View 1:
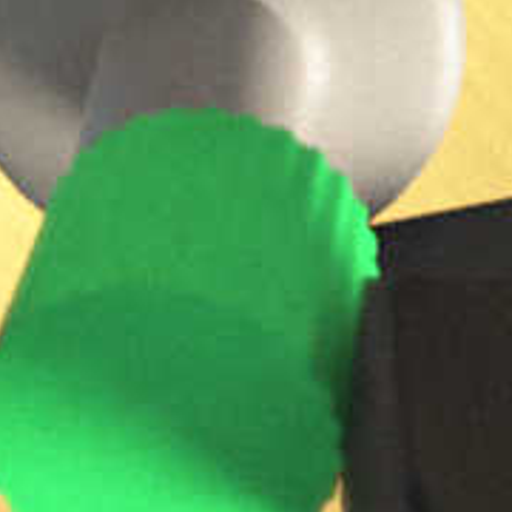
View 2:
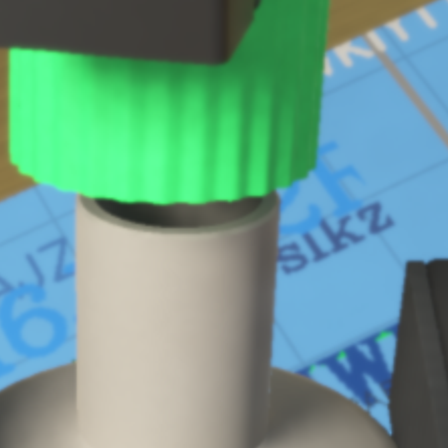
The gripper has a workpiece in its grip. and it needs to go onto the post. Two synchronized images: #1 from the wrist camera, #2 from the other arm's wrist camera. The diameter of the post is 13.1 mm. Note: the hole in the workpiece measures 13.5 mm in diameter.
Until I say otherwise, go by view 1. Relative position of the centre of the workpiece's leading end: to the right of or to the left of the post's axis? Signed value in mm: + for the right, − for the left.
2
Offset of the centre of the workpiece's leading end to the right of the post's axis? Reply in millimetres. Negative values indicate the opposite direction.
2
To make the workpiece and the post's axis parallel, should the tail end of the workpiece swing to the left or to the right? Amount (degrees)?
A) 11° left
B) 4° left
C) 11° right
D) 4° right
D
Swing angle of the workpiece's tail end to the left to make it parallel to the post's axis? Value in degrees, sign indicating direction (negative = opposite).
-4
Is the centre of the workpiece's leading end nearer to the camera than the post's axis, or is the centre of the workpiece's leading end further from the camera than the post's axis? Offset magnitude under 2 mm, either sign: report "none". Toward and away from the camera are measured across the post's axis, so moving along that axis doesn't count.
none
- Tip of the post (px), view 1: (176, 215)
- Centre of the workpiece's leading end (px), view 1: (206, 257)
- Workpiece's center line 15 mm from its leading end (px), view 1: (162, 411)
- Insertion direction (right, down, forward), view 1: [0.17, -0.61, 0.77]
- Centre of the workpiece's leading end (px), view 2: (163, 155)
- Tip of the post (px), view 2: (177, 195)
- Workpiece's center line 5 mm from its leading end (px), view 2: (165, 74)
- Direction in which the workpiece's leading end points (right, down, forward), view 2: [0.00, 0.90, 0.44]
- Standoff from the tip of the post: 3 mm
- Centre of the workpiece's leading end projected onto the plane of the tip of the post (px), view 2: (162, 206)
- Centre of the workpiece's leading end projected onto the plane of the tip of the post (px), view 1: (211, 226)
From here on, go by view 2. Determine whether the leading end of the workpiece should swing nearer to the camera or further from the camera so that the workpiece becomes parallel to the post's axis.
Further
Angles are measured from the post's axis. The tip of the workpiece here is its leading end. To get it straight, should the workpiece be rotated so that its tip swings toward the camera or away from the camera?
Away from the camera
